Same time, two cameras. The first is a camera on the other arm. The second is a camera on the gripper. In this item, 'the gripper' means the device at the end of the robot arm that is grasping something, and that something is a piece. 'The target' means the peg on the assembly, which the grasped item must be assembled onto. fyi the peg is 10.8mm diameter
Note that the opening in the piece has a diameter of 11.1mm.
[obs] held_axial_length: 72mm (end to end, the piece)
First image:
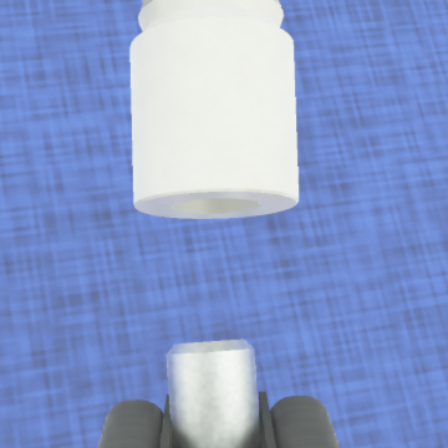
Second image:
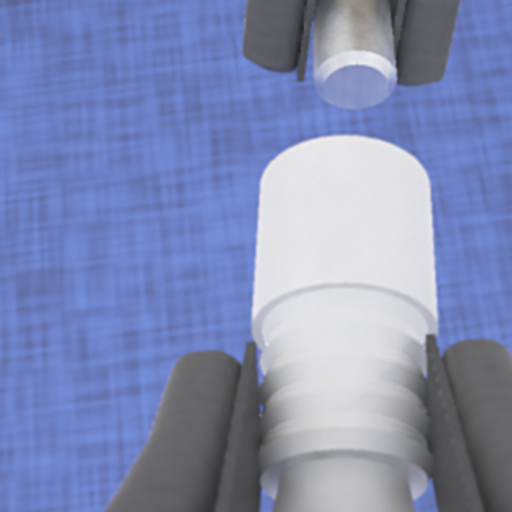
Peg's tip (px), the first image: (209, 341)
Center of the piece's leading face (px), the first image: (216, 206)
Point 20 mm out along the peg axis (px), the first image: (198, 180)
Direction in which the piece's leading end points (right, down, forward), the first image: [0.03, 1.00, -0.06]
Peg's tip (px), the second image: (355, 87)
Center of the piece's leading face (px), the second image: (345, 189)
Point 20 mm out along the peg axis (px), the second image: (363, 208)
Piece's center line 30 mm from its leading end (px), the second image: (344, 416)
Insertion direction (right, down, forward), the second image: [-0.04, -0.80, 0.60]
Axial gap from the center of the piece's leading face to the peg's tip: 16.7 mm
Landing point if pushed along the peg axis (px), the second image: (340, 89)
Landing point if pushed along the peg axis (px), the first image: (225, 340)

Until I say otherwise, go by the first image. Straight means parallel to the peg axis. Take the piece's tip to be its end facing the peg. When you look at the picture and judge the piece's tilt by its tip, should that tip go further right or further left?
The tip should go further right.

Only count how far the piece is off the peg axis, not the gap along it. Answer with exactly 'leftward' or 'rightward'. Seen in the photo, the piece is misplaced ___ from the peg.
rightward

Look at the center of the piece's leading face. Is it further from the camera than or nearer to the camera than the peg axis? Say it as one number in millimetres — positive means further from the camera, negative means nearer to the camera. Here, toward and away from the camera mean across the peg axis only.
0.6
